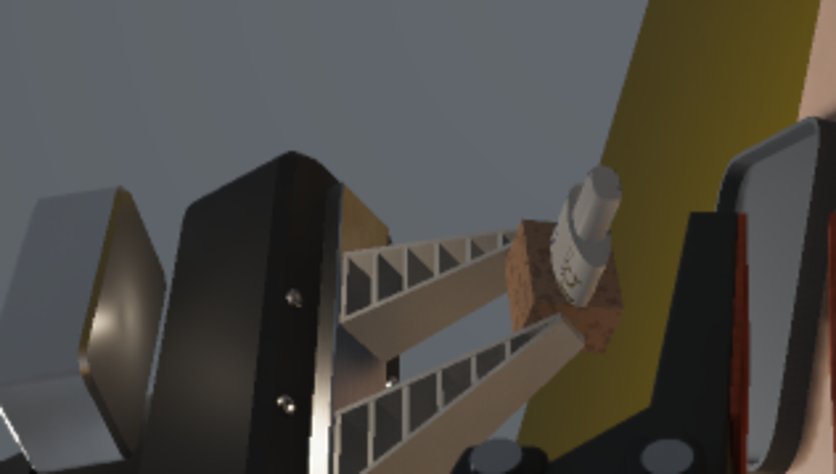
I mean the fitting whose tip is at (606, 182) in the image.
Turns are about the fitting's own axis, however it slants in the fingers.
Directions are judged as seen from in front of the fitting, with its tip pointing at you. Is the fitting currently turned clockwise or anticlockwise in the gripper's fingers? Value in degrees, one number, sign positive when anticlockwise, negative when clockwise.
+2
